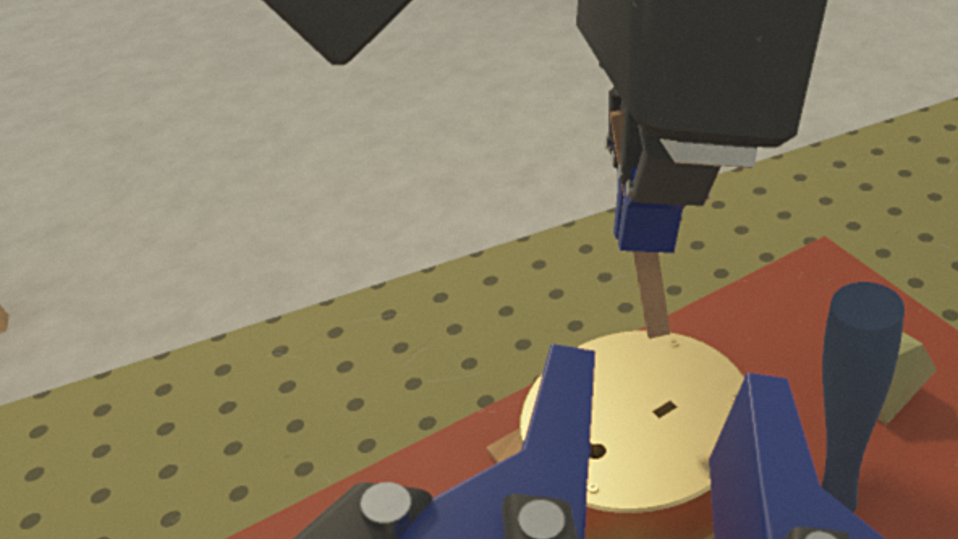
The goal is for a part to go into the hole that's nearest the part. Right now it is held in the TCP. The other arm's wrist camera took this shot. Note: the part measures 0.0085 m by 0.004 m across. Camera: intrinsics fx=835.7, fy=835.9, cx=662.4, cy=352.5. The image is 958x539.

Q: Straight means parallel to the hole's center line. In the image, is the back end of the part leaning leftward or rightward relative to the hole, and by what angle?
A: Leftward, 3°
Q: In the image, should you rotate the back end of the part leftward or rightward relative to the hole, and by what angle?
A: Rightward, 3°
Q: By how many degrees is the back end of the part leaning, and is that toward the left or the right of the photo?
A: 3°, toward the left.
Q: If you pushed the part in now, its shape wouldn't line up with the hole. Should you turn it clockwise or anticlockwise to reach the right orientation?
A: Turn it anticlockwise.
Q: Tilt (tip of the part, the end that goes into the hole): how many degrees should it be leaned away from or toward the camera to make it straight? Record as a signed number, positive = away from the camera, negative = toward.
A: 11°
